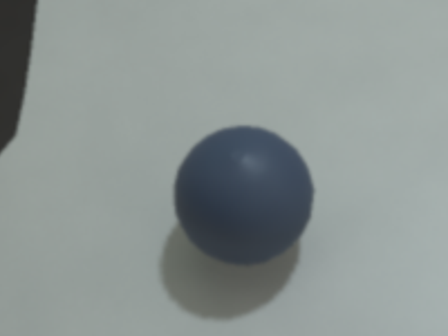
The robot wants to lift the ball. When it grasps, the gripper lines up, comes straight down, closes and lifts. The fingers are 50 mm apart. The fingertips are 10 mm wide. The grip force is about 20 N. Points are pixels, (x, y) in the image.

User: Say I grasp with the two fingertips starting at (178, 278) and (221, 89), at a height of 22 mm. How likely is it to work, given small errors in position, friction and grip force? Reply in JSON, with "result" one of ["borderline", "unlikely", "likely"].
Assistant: {"result": "borderline"}
